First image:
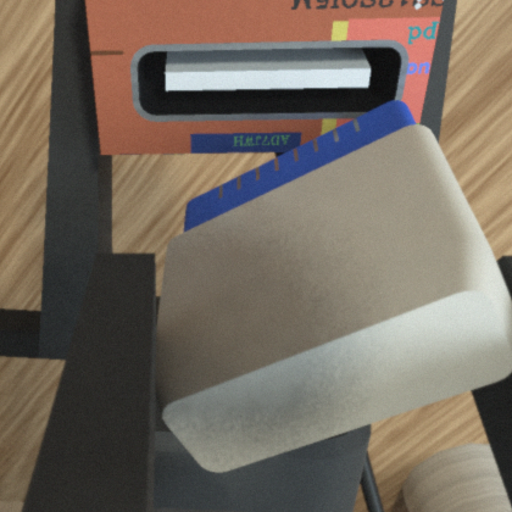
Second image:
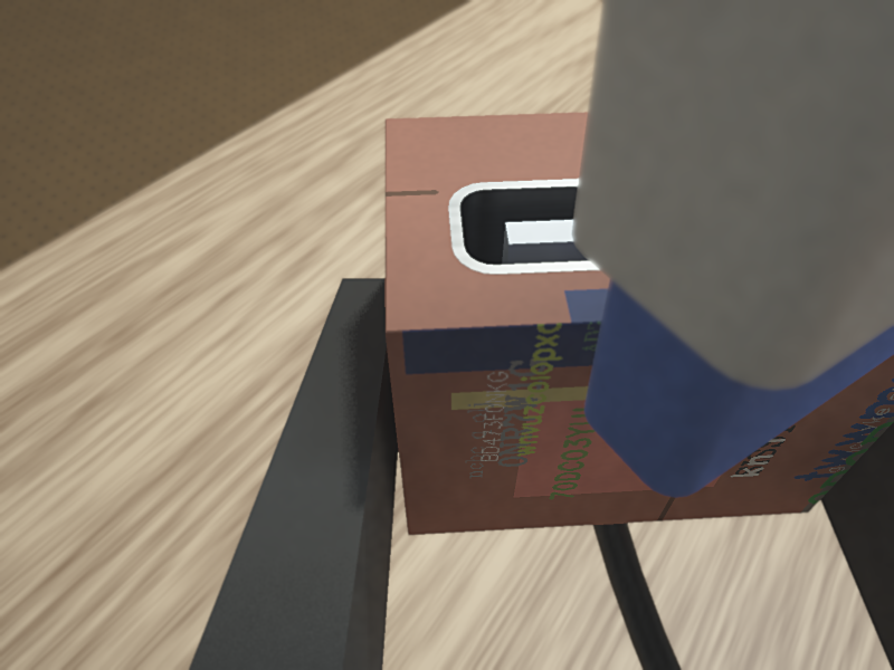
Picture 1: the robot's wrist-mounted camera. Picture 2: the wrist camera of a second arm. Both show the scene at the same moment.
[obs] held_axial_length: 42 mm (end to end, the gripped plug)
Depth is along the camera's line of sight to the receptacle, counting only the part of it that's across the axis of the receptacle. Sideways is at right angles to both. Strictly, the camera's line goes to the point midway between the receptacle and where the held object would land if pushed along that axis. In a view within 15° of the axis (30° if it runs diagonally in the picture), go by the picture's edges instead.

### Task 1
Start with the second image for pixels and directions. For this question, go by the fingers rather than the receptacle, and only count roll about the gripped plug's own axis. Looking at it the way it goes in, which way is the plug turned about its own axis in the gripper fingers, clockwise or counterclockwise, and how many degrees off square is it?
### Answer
31° counterclockwise
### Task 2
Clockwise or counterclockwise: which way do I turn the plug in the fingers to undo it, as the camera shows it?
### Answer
clockwise
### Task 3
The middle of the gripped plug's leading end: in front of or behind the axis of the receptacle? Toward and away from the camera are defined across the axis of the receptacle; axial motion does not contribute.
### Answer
In front
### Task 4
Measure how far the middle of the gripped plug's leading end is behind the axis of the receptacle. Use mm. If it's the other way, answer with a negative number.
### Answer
-7.6
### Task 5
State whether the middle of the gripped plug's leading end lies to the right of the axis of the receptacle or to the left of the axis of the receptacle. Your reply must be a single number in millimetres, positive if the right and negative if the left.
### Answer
10.9
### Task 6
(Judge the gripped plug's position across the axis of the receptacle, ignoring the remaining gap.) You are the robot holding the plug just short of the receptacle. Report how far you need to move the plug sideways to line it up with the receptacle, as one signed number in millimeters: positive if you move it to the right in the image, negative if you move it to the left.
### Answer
-10.9 mm
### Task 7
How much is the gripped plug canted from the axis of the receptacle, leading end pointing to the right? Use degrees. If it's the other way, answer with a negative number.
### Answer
3
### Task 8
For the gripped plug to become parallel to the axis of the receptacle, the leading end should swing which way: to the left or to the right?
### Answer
Left
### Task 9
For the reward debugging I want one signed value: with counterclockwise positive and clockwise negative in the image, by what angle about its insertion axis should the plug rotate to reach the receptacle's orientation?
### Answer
-29°
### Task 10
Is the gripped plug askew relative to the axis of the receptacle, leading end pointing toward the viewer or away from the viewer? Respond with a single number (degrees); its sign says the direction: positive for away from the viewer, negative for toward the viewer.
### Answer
0
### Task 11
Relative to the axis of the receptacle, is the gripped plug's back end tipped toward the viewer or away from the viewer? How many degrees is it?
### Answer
0°
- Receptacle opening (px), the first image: (267, 82)
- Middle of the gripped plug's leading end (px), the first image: (297, 175)
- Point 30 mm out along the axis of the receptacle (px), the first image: (289, 209)
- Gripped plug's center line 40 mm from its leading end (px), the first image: (328, 378)
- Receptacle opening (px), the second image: (677, 218)
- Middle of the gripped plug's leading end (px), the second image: (812, 331)
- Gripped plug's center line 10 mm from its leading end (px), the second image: (885, 202)
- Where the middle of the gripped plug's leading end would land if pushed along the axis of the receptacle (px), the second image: (803, 345)
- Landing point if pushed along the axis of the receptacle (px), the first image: (296, 170)
